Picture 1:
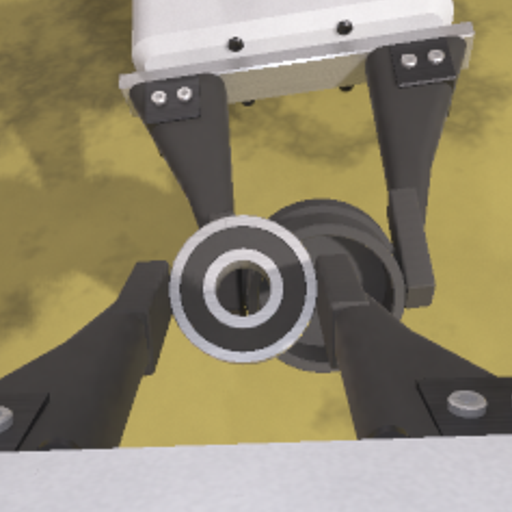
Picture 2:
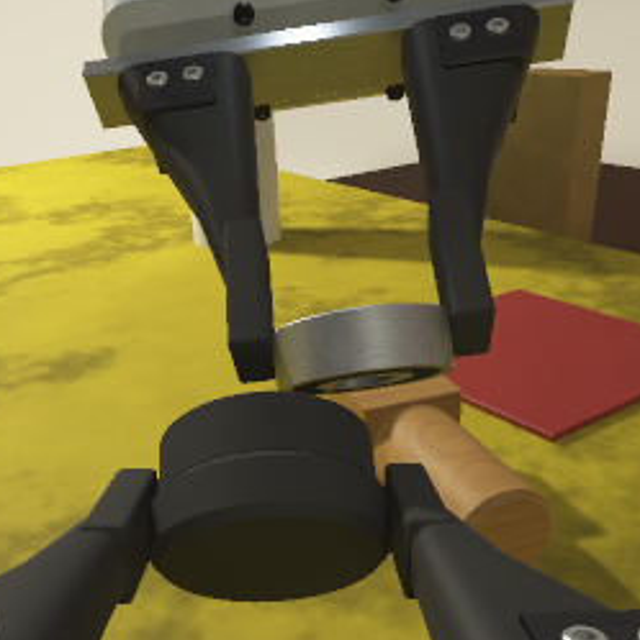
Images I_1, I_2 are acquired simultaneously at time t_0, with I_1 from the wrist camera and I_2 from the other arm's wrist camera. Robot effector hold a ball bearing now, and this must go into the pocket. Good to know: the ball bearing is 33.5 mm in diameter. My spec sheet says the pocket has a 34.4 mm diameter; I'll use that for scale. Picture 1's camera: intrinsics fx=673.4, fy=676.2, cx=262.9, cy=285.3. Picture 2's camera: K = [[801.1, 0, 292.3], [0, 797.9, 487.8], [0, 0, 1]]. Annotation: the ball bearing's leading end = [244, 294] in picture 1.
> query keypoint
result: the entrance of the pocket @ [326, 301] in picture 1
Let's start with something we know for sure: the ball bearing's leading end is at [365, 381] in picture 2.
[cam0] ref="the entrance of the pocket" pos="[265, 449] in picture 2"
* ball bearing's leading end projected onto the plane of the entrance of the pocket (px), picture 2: [370, 420]

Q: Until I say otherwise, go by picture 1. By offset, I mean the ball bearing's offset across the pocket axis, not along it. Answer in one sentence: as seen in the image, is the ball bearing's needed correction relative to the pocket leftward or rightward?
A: Its needed correction is rightward.

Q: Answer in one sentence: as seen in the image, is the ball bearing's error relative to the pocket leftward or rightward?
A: Its error is leftward.

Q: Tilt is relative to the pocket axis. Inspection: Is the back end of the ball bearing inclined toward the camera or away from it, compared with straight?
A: The back end is inclined 27.7° toward the camera.

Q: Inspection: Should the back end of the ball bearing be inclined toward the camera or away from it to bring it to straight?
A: The back end should be inclined 27.7° away from the camera.
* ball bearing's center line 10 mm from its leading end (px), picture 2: [358, 329]
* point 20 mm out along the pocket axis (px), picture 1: [334, 333]
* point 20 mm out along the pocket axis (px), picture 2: [261, 365]

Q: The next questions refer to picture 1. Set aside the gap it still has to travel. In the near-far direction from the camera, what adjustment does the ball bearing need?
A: Move it farther from the camera.

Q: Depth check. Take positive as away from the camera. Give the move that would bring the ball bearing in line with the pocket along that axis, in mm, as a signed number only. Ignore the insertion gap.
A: +7.9
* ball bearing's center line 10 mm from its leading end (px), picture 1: [243, 288]

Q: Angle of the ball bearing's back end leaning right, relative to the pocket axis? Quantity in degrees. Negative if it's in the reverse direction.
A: +3.1

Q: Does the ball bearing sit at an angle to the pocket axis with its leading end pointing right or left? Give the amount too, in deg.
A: left, 3.1°
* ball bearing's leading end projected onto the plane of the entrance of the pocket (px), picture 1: [244, 282]
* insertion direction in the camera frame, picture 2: [0.06, 0.89, -0.46]
